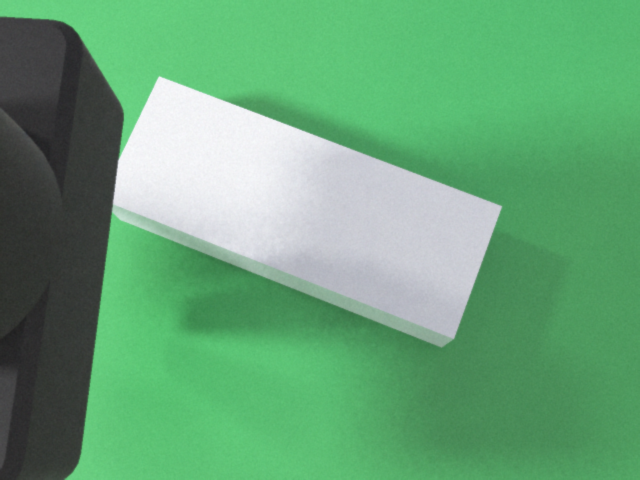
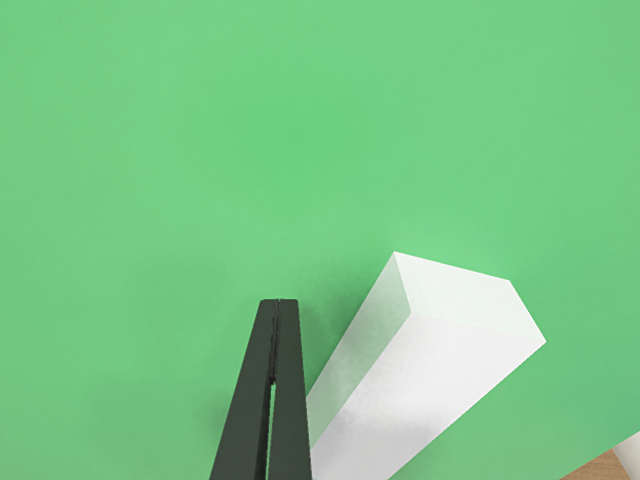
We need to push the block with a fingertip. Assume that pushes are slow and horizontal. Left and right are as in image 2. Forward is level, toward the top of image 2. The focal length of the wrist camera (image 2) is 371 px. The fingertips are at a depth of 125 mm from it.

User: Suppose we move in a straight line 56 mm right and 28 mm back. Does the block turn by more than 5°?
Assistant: Yes.
